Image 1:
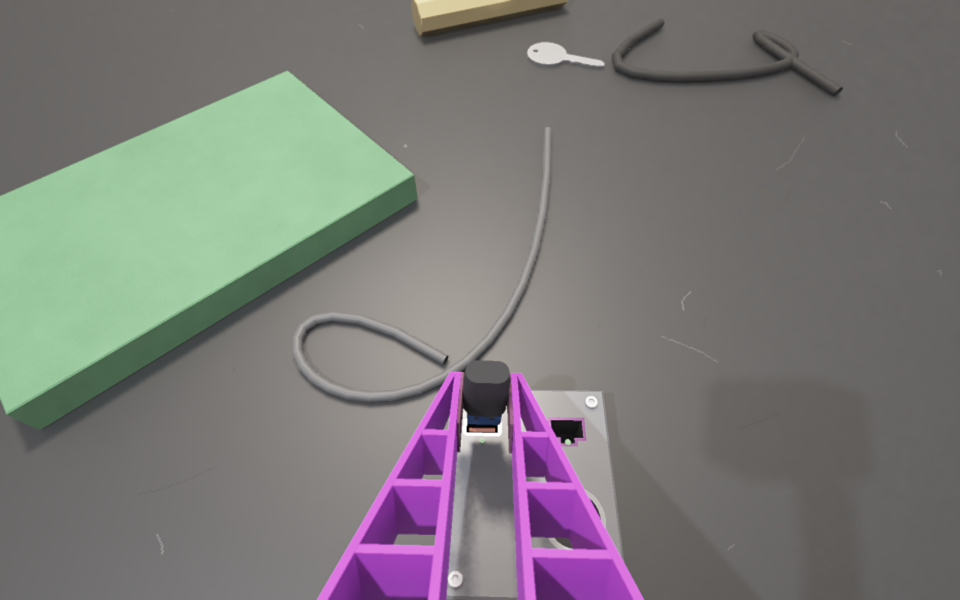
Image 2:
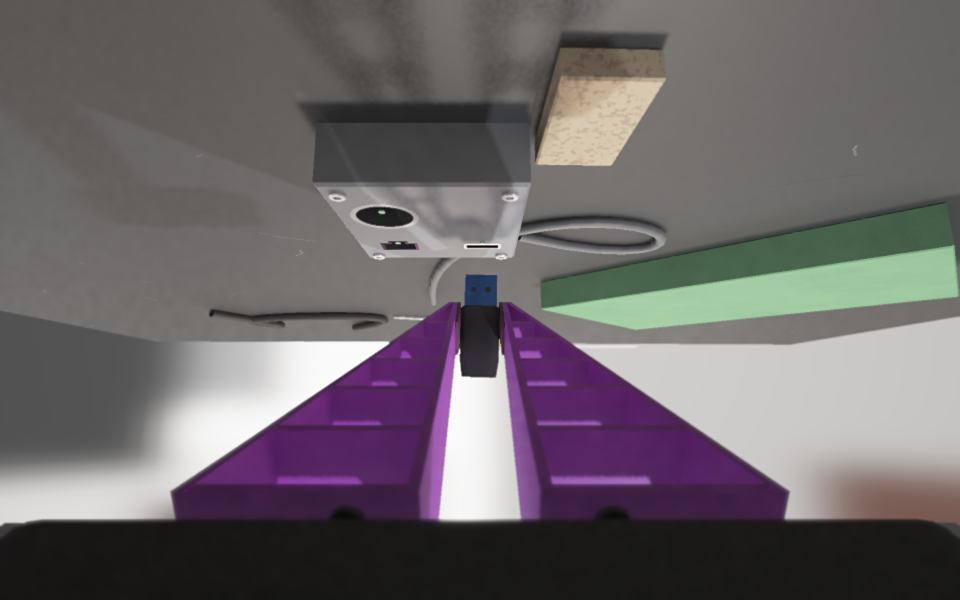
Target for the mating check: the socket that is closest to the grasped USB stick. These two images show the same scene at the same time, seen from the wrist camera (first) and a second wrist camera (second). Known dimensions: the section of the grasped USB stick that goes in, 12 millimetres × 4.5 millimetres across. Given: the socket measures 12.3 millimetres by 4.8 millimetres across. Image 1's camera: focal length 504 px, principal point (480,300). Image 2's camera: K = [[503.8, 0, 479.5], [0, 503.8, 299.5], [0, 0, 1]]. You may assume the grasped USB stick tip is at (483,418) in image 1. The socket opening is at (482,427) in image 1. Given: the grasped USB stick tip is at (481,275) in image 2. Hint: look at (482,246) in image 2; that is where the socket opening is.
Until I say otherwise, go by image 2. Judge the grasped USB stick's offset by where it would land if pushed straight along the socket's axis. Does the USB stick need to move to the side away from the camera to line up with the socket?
Yes
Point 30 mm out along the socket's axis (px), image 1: (482,394)
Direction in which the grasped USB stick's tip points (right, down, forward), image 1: [-0.02, 0.56, 0.83]
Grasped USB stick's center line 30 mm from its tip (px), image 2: (479,355)
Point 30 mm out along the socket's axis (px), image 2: (482,323)
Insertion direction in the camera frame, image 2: [0.00, -0.98, 0.20]
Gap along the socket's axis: 12 mm
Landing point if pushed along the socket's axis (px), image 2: (481,245)
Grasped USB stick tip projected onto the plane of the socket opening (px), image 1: (483,430)

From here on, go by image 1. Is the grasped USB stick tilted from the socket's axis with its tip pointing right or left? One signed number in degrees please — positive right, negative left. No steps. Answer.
-1.5

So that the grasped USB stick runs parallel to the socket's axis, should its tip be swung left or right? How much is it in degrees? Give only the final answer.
Right, 1.5 degrees

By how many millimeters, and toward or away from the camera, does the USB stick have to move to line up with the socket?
1 mm away from the camera.

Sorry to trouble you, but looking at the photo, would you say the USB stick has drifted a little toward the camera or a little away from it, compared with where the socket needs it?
toward
